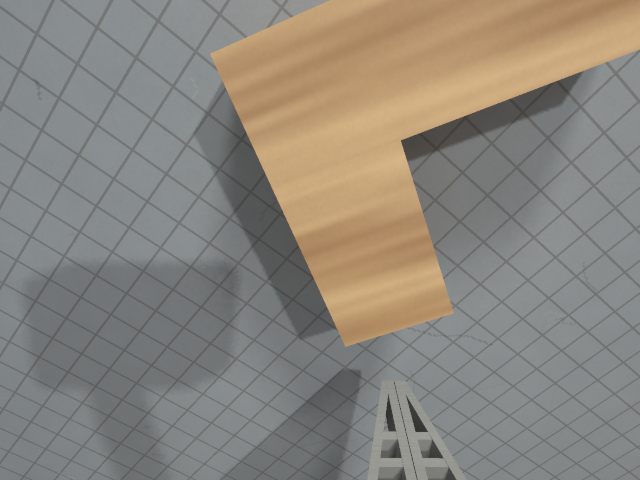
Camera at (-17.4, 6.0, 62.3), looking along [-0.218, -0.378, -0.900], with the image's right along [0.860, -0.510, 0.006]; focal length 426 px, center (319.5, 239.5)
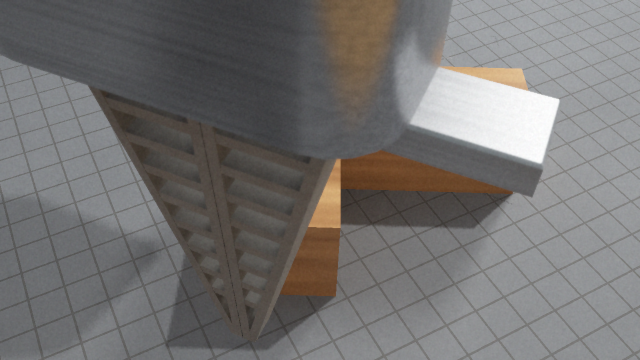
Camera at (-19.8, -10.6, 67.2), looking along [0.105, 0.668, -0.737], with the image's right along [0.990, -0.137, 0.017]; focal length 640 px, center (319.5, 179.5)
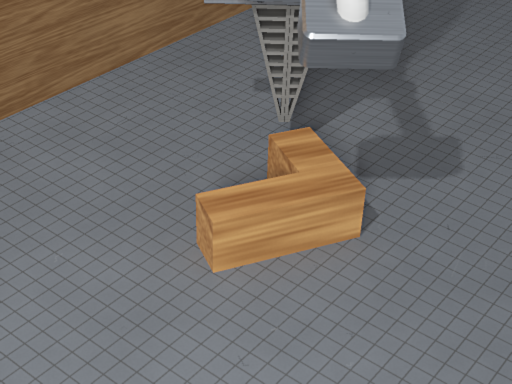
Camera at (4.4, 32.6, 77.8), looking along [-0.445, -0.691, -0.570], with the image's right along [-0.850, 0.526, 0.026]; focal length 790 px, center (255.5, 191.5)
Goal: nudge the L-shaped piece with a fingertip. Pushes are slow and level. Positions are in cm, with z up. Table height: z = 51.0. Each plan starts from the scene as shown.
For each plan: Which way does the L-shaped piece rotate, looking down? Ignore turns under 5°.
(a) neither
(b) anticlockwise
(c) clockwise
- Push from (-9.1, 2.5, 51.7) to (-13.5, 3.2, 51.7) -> a
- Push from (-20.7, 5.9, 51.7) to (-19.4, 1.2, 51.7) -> b
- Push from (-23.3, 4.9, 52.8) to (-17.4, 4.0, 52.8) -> a
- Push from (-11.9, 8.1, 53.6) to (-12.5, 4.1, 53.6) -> c
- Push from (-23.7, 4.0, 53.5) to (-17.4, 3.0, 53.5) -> b
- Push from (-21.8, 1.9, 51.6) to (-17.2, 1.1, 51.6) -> b
